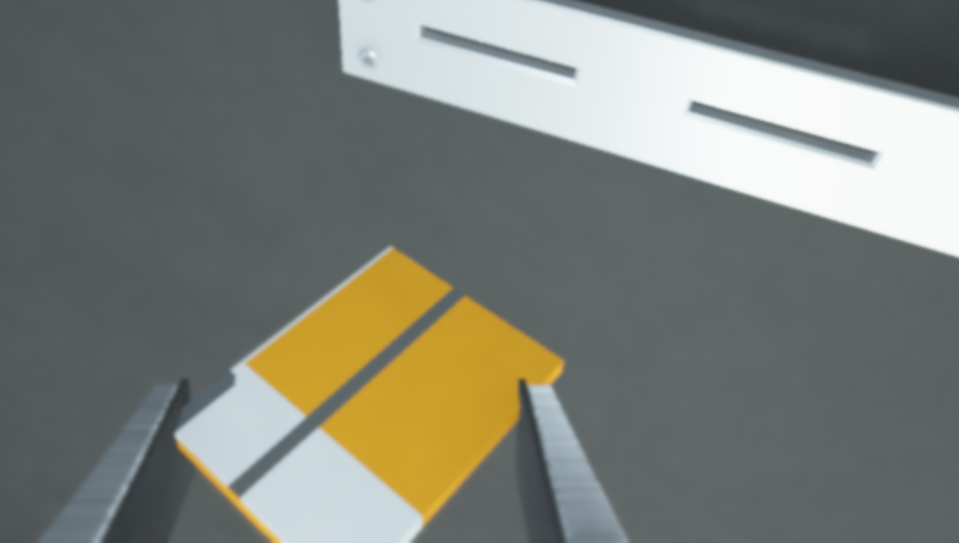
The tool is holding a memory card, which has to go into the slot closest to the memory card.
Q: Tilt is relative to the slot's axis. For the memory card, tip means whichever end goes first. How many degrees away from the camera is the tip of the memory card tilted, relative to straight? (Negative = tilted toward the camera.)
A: 4°
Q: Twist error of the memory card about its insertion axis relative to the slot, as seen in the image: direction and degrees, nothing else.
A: counterclockwise 4°
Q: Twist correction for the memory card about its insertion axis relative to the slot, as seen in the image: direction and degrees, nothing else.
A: clockwise 4°
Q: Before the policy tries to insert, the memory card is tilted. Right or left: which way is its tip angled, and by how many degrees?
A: Right, 20 degrees
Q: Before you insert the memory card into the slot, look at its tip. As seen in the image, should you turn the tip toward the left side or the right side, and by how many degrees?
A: The left side, 20 degrees
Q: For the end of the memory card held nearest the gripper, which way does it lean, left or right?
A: left
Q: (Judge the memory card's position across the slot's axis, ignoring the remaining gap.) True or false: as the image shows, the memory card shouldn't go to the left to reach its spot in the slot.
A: False
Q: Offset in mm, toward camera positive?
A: 4 mm
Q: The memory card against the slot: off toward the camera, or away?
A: toward the camera
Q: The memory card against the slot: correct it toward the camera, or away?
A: away
